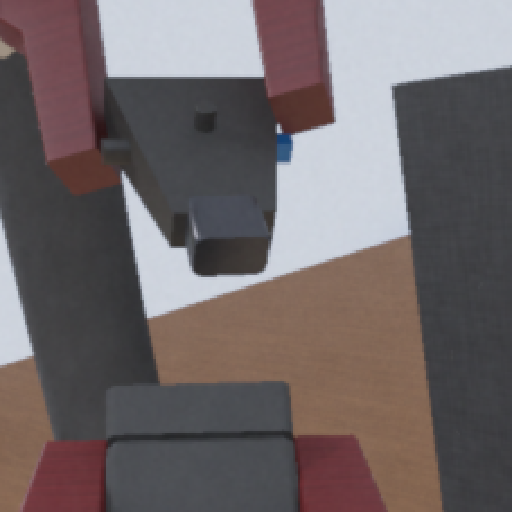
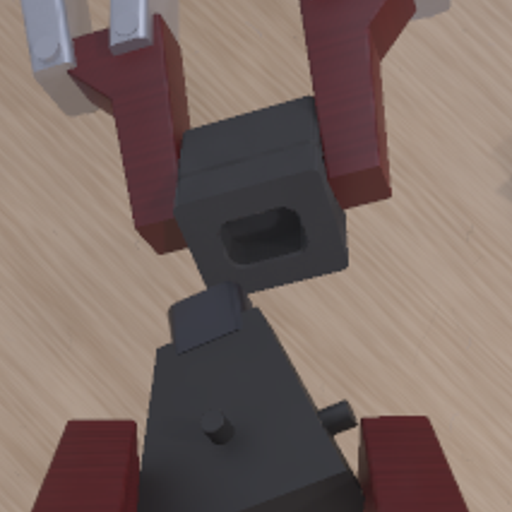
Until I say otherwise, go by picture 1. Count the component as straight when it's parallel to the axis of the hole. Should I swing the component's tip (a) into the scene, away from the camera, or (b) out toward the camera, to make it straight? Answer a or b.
a
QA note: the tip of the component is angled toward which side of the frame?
Right
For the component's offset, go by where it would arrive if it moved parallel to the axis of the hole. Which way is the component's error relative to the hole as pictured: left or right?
Right
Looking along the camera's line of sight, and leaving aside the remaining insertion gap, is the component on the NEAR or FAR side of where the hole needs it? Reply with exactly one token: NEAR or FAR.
NEAR
